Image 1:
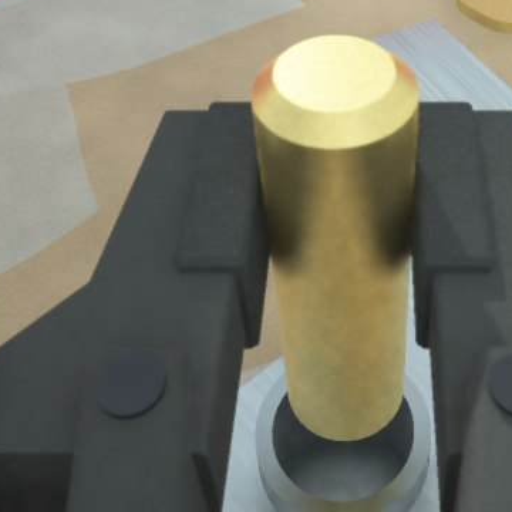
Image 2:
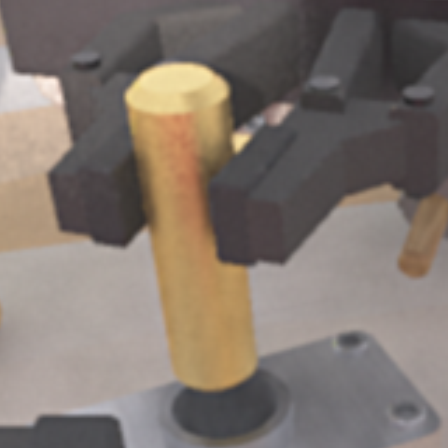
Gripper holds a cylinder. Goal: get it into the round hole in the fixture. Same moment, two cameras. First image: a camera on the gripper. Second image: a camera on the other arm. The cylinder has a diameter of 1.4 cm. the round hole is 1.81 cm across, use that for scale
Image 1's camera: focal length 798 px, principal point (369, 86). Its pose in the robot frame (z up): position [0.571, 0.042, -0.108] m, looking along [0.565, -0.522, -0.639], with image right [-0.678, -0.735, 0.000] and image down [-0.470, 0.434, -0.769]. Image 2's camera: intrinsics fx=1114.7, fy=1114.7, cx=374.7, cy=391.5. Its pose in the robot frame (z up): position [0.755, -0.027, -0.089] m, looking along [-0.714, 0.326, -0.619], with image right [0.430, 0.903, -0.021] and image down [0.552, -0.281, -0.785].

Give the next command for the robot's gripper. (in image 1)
It's lined up and straight, so slide it straight in.
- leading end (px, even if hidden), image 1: (346, 393)
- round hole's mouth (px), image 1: (343, 427)
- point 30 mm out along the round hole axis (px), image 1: (337, 283)
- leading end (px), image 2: (216, 372)
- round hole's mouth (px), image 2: (225, 404)
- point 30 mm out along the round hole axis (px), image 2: (204, 250)
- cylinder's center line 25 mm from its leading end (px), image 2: (197, 239)
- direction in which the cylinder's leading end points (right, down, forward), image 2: [0.02, 0.78, 0.62]
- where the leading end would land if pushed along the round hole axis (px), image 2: (220, 406)
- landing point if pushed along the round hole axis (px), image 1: (347, 422)
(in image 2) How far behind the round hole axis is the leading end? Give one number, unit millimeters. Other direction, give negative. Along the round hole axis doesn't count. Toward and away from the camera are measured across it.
-0.4
